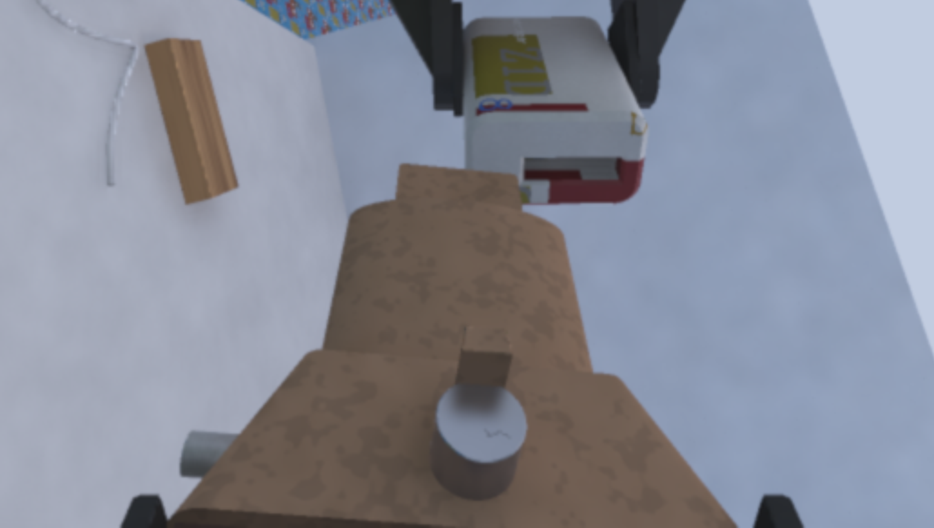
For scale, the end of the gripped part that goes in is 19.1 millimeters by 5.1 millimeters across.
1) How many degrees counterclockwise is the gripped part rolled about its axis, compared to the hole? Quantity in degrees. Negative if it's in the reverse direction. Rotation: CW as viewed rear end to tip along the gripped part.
-7

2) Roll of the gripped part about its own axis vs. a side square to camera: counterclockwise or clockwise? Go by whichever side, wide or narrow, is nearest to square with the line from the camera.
clockwise

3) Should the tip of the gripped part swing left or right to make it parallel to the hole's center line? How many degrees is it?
0 degrees

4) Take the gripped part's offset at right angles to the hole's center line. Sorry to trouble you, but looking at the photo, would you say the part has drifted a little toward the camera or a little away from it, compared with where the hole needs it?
toward

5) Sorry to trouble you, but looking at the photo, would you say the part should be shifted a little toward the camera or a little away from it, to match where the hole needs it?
away
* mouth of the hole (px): [572, 170]
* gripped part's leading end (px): [456, 180]
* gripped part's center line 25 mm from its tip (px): [457, 295]
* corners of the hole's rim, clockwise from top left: [524, 159], [622, 159], [619, 181], [523, 182]
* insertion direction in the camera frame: [0.01, -0.49, 0.87]
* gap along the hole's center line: 2.28 cm
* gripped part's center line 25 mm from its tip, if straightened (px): [457, 295]
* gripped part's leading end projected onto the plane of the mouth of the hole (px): [456, 109]
